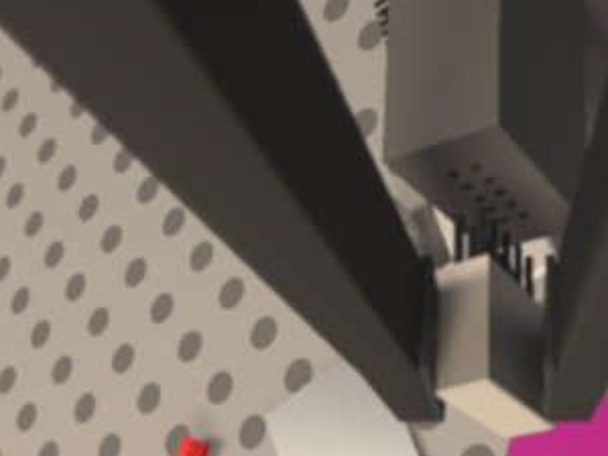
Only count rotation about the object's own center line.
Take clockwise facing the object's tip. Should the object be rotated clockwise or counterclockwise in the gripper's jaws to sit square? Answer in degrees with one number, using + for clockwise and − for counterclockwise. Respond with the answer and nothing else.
-27.0

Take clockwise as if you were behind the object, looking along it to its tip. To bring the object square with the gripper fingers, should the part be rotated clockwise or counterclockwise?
Clockwise

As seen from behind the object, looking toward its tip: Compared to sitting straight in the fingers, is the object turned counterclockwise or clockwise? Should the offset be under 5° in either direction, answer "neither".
Counterclockwise
